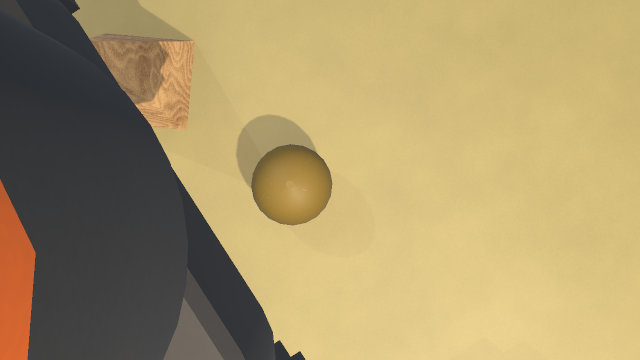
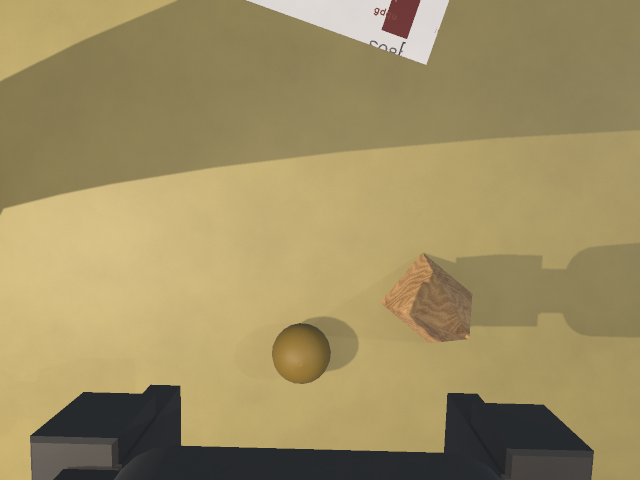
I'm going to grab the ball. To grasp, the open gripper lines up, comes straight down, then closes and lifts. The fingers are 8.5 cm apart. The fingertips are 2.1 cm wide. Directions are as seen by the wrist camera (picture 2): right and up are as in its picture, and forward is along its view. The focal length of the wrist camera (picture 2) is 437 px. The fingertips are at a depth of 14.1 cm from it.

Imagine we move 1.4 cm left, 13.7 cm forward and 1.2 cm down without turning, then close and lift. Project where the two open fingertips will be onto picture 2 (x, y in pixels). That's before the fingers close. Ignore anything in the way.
[227, 348] and [361, 351]

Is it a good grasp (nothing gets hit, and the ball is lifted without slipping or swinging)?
Yes

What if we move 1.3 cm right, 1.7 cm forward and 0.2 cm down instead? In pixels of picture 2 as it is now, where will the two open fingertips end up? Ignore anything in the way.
[231, 403] and [467, 410]

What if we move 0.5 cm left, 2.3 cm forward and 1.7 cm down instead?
[186, 437] and [412, 443]

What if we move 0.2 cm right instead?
[188, 416] and [451, 423]

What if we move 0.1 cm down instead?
[181, 419] and [444, 426]

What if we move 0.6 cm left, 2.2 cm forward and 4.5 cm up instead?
[184, 271] and [412, 277]

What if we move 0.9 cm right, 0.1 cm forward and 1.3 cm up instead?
[208, 376] and [470, 383]

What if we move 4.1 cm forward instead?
[212, 376] and [416, 382]

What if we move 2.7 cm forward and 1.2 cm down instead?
[203, 419] and [424, 425]
